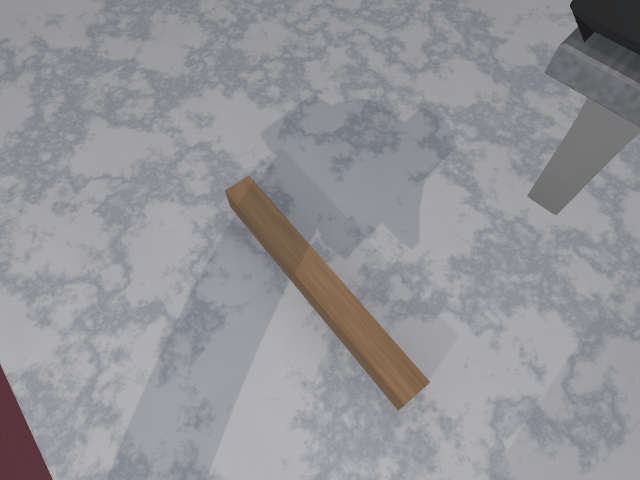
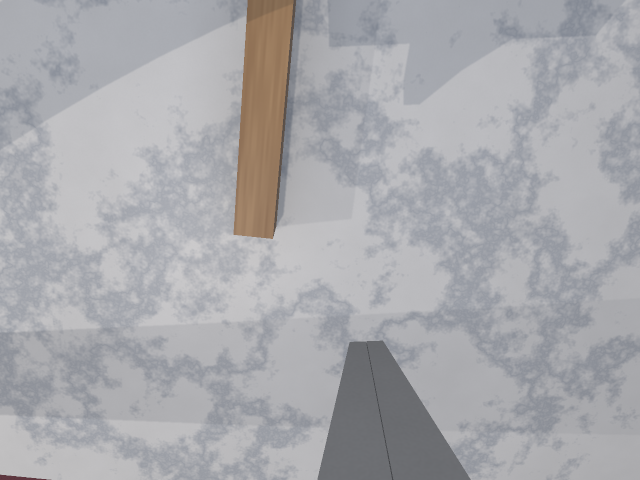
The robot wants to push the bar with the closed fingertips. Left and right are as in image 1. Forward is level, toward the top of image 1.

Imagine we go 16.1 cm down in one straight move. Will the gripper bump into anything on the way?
No.
